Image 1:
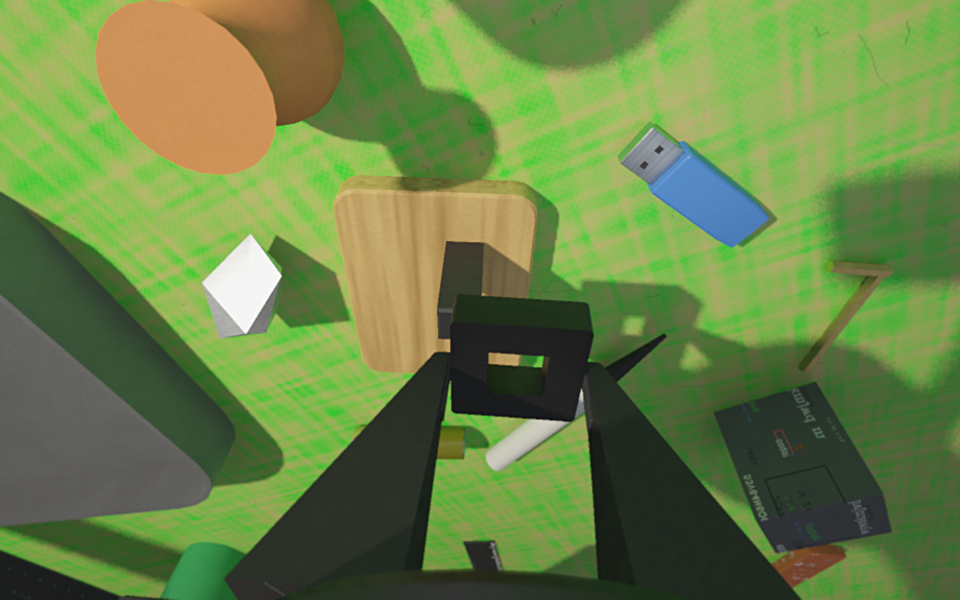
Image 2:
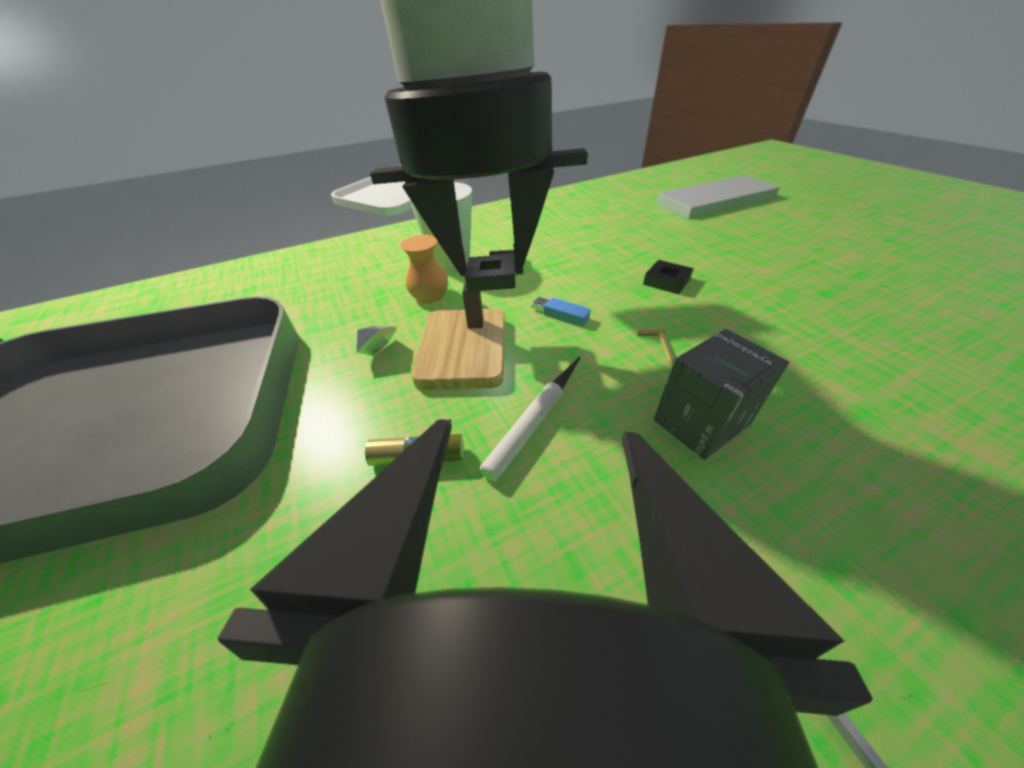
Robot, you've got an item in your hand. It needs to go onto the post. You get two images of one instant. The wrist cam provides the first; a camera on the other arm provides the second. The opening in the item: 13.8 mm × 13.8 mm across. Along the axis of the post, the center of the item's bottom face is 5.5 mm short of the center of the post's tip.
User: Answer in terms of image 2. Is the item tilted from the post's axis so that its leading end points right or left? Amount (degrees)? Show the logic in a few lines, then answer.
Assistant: Leading end at (492, 279)
10 mm back along its center line: (490, 264)
If it were straight, that would be at (491, 265)
The difference has a component of 0.6 px left
At about 1.55 px/mm, that's 0.6 / 1.55 = 0.4 mm
Its back end leans asin(0.4 / 10) = 2° that way, so its leading end points right
=> 2 degrees right
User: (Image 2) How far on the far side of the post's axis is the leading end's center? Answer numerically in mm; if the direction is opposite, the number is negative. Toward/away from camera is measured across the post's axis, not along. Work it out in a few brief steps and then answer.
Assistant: Image 2: leading end at (492, 279), post at (471, 287)
Image 1: leading end at (517, 346), post at (459, 326)
Let g be the gap along the axis, d the offset away from image 2's camera, and s the offset to the right in image 2
s ≈ 14.8 mm
In image 2 it looks 3.4 mm out along the axis: 0.87 g + 0.49 d - 0.02 s = 3.4
In image 1 it looks 3.6 mm out along the axis: 0.71 g - 0.7 d - 0.13 s = 3.6
Solving: g = 5.5 mm, d = -2.3 mm
=> -2.3
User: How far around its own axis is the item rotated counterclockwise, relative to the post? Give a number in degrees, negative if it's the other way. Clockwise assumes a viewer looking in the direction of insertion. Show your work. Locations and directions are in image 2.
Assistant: Across its leading end, its midline runs from (468, 281) to (515, 277)
Matched to the post, that would run from (468, 281) to (515, 277)
So it's rolled about 0°
=> 0
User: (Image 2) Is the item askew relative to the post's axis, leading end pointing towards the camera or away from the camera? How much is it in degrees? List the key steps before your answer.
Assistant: If it were straight, the item would be seen about 61° from end-on
It's seen about 64° from end-on
Its back end leans 64 - 61 = 3° away from the camera, so its leading end points towards the camera
=> 3 degrees towards
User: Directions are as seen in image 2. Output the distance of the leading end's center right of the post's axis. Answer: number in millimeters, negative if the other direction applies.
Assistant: 14.8
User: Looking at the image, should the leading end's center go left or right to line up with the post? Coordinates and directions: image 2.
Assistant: Left
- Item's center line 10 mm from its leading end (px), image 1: (516, 375)
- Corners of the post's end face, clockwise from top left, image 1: (439, 312), (478, 313), (477, 340), (440, 339)
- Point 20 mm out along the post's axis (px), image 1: (453, 388)
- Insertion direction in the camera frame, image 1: [0.03, -0.66, 0.75]
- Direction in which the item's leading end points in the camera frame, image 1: [0.07, -0.62, 0.78]
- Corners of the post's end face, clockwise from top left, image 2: (464, 283), (478, 283), (477, 290), (463, 291)
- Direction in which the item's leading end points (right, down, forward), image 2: [0.09, 0.75, 0.66]
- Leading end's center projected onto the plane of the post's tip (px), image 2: (492, 286)
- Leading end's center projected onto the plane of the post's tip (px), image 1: (516, 330)
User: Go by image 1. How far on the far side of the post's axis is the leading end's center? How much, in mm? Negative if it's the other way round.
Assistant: 0.9
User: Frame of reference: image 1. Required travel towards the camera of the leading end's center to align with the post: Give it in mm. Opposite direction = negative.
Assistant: 0.9
